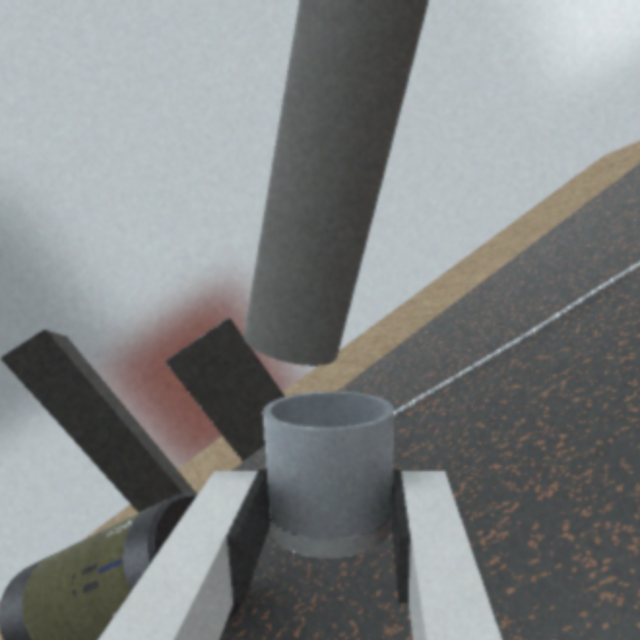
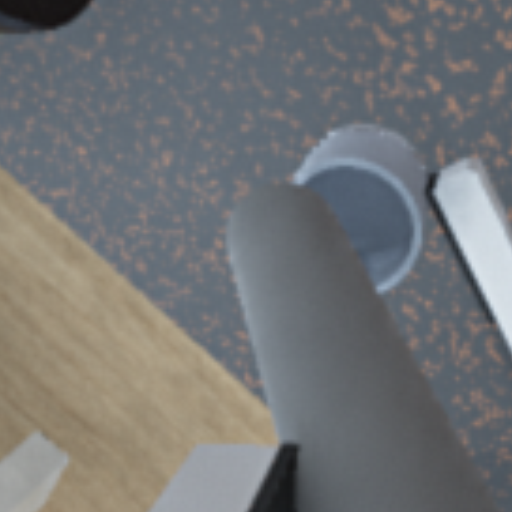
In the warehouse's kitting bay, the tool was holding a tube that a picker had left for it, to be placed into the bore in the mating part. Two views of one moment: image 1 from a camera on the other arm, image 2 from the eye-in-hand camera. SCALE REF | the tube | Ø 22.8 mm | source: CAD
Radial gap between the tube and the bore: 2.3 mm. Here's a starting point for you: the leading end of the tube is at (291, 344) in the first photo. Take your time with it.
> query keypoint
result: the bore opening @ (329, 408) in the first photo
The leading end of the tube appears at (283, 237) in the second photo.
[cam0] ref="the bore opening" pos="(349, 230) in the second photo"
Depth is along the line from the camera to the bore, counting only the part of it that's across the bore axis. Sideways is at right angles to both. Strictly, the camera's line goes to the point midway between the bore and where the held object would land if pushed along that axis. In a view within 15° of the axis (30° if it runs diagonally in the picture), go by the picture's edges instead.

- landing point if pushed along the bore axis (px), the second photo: (295, 217)
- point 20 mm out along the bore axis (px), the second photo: (336, 260)
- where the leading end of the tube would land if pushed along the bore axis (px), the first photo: (294, 399)
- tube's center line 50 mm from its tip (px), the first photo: (341, 109)
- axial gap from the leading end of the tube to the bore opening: 13.7 mm
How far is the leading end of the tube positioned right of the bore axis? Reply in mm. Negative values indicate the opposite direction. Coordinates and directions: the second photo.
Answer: -11.3
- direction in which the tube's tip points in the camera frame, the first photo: [-0.26, 0.82, 0.50]
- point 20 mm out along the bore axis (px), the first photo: (326, 323)
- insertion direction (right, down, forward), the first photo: [0.00, 0.92, 0.38]
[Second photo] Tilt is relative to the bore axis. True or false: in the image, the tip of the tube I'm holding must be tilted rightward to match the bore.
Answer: True
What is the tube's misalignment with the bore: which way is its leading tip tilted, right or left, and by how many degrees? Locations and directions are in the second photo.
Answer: Left, 16 degrees
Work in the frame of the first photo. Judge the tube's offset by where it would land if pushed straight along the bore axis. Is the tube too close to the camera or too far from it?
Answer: Too far
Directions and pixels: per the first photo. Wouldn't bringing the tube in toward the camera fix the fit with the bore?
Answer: Yes
